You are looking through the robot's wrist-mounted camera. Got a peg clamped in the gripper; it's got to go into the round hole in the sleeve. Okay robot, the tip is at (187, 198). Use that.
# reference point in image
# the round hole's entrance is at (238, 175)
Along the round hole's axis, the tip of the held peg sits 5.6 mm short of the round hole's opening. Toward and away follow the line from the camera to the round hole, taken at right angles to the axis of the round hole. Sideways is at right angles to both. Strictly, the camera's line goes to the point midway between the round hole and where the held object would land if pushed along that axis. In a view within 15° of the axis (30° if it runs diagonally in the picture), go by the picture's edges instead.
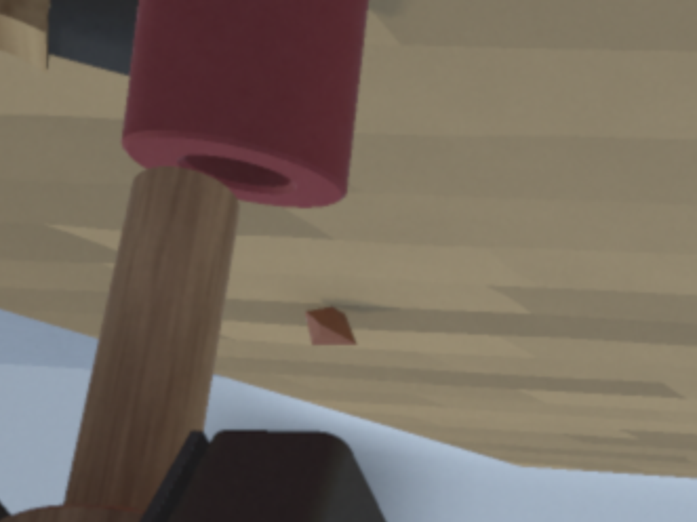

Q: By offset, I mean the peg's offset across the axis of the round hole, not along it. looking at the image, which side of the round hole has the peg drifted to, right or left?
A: left

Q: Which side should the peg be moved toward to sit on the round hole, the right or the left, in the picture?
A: right

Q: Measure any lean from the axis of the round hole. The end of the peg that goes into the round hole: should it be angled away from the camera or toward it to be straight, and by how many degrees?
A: Toward the camera, 23°

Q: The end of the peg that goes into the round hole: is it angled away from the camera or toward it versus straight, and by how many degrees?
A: Away from the camera, 23°
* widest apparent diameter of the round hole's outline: 110 px
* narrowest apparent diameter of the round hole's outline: 26 px

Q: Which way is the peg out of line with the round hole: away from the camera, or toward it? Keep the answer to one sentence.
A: It is out of line toward the camera.

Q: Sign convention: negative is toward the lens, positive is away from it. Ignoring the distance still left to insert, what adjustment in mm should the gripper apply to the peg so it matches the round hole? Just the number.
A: 10.6
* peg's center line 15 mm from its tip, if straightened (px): (162, 395)
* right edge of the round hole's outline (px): (290, 187)
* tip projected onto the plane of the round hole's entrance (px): (196, 126)
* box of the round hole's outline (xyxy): [183, 157, 290, 192]
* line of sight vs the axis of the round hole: 74 degrees

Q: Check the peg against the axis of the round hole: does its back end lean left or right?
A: left

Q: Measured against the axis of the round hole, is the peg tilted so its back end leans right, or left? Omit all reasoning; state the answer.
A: left
